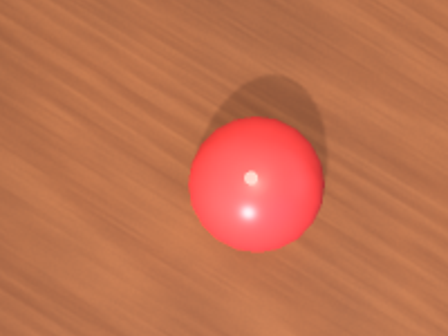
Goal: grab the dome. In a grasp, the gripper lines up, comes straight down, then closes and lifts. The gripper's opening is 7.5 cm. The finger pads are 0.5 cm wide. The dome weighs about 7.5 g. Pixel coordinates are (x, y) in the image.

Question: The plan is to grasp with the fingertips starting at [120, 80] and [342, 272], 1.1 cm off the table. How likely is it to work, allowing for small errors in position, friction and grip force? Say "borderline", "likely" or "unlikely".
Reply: borderline
